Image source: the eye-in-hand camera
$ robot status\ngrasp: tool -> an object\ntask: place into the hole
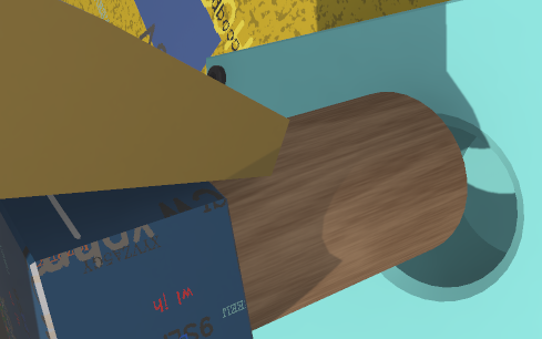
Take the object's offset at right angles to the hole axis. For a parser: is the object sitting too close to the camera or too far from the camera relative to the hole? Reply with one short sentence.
It is too far from the camera.

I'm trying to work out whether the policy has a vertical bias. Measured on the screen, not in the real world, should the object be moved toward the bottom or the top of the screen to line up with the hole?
Bottom

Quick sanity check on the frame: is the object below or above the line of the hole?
Above

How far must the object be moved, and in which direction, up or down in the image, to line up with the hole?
6.9 mm down

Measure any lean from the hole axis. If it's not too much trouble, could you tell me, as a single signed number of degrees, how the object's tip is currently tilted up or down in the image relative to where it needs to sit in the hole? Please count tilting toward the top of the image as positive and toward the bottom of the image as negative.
+8°

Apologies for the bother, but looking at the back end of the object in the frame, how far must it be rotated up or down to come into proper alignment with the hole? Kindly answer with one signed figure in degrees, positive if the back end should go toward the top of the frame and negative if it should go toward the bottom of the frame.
+8°

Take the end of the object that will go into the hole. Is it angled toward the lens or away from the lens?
Toward the lens

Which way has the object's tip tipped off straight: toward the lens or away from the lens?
Toward the lens, by 5°.

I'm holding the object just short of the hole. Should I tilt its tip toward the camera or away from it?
Away from the camera.
